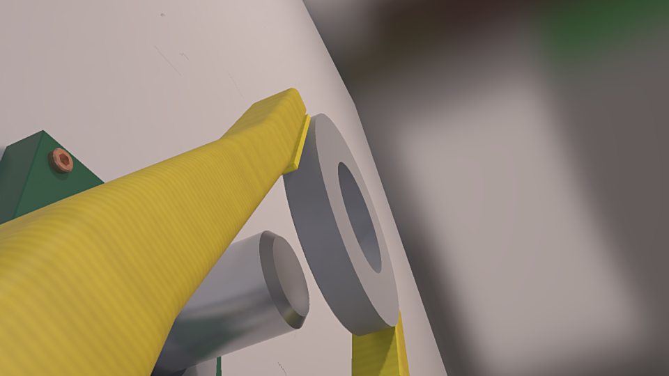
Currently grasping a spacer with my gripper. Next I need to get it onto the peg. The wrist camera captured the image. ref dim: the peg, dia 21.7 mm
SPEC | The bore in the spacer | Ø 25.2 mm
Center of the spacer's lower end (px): (329, 227)
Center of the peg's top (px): (292, 275)
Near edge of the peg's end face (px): (279, 281)
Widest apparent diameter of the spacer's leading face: 222 px
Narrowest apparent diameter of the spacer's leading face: 55 px
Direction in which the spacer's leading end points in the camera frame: [-0.92, 0.33, 0.20]
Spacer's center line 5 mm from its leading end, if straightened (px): (350, 219)
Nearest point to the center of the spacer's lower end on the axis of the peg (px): (336, 259)
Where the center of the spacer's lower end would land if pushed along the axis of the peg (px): (287, 243)

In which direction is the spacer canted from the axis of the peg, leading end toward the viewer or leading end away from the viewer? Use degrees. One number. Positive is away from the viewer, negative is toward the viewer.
2

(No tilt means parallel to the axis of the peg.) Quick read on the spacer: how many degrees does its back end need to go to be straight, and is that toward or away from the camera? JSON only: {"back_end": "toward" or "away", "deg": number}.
{"back_end": "away", "deg": 2}

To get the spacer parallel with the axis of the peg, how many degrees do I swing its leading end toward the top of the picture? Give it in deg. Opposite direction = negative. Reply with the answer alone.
-2

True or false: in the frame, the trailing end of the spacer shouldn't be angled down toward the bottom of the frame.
True

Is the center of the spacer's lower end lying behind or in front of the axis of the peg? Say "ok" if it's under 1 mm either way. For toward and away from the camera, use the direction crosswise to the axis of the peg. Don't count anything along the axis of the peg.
Behind

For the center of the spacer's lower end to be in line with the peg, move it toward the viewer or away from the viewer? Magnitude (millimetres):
Toward, 4.4 mm

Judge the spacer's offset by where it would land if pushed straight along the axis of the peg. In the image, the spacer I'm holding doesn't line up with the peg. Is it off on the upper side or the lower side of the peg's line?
upper

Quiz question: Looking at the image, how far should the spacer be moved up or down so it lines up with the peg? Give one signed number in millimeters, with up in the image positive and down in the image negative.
-6.7 mm
